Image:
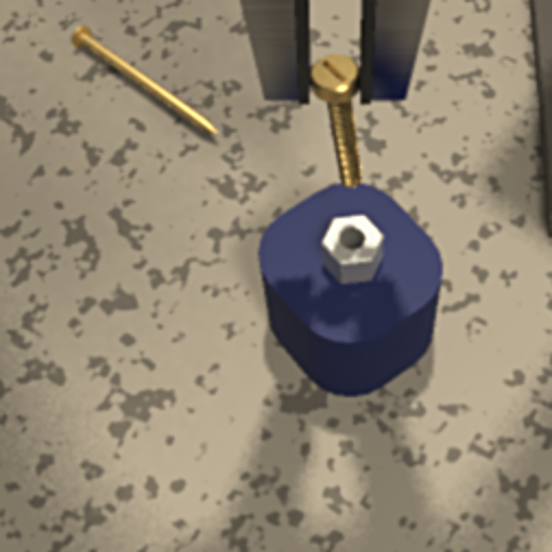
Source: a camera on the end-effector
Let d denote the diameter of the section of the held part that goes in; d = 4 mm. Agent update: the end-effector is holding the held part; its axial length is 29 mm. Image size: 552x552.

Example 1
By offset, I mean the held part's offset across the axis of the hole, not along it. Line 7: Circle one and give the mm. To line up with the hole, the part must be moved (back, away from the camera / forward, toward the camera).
Forward, toward the camera, 5.0 mm
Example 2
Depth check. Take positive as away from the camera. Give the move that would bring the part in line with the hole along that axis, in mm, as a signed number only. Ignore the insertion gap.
-5.0
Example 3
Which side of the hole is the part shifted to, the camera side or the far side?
The far side, 5.0 mm.
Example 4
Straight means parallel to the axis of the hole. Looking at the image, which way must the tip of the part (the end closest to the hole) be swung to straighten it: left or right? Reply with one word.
left
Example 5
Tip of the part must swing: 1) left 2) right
1
